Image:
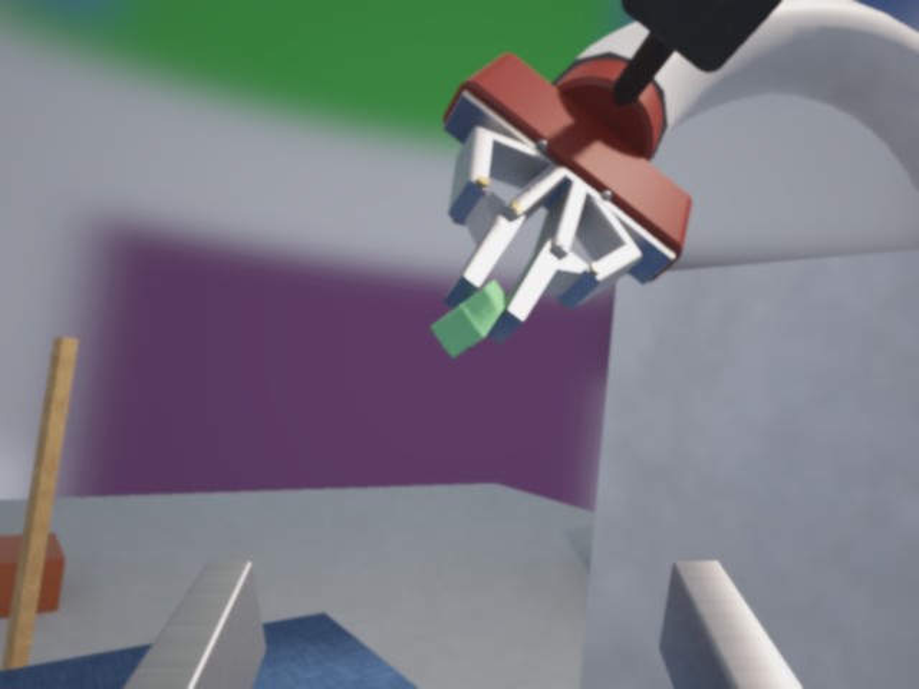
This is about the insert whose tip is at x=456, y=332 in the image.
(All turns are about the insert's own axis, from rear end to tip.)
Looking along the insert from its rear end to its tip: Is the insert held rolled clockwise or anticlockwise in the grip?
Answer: Anticlockwise
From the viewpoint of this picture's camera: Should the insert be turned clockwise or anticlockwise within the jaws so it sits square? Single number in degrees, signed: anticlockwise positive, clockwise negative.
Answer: +17
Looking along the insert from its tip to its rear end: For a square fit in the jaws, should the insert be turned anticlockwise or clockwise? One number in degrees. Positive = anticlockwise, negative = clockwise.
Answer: +17
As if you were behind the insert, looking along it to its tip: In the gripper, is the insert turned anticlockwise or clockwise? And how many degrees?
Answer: 17° anticlockwise
